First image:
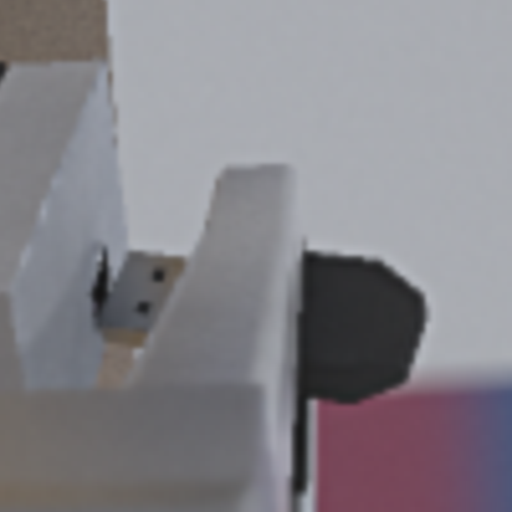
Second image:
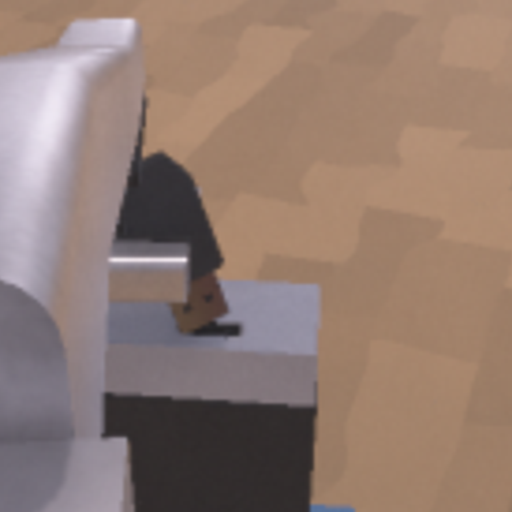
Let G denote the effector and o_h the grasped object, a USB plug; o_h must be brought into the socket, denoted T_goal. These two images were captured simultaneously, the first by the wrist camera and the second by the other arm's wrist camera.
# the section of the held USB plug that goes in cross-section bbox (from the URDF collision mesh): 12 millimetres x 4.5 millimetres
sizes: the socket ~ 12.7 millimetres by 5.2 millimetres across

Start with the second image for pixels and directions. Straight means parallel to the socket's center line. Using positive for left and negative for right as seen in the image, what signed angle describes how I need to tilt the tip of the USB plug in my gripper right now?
19.7°

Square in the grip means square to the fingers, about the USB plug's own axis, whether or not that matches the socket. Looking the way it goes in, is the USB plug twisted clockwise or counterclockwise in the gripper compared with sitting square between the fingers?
It's twisted counterclockwise in the gripper.

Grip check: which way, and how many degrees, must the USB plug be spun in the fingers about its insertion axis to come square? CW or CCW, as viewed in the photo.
CW 23.7°

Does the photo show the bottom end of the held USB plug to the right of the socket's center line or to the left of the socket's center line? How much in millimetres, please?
Left, 2 mm

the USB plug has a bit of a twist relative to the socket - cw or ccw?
ccw

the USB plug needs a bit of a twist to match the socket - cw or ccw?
cw

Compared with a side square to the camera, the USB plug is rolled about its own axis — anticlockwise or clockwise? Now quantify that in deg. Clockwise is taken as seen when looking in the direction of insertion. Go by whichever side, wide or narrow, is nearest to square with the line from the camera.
Can't tell exactly from this view: probably between 3.0° anticlockwise and 33.0° anticlockwise. A closer look or another angle would help.

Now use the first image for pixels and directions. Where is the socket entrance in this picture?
(101, 285)

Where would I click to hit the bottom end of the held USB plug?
(116, 295)

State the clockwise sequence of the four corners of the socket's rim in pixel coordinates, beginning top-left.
(105, 245), (110, 279), (96, 327), (91, 292)

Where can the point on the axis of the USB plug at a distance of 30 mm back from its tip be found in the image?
(336, 327)

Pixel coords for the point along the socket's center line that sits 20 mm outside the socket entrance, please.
(254, 279)

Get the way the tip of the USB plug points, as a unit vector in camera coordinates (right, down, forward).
[-0.93, -0.09, 0.34]

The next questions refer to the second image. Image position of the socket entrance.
(212, 328)

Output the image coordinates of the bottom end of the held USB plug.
(203, 320)

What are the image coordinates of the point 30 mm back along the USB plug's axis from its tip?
(157, 204)

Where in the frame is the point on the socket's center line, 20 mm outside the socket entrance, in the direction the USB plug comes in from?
(213, 249)

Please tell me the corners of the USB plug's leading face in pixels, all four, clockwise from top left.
(176, 328), (224, 305), (231, 313), (182, 336)

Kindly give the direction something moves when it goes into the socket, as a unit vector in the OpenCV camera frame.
[0.00, 0.88, 0.47]

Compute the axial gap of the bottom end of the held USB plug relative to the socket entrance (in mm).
2 mm

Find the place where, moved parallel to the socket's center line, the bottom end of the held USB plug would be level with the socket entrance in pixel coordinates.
(203, 329)

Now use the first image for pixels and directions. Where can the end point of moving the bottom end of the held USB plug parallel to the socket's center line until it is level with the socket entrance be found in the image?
(99, 296)
